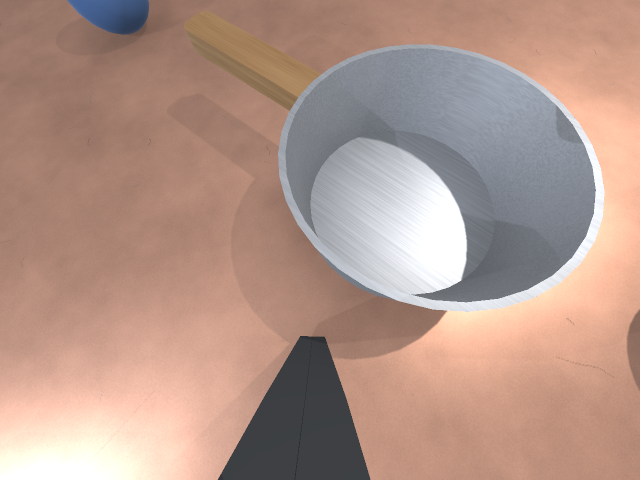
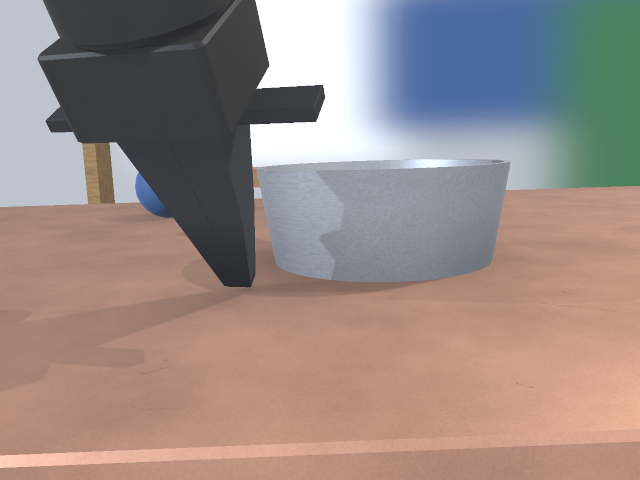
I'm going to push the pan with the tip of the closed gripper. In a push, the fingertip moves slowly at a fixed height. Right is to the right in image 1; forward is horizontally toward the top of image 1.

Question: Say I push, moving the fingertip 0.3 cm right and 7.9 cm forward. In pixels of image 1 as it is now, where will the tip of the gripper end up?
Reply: (317, 214)

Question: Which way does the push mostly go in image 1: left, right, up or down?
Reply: up

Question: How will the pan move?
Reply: It slides, and turns clockwise by about 15° (seen from above).
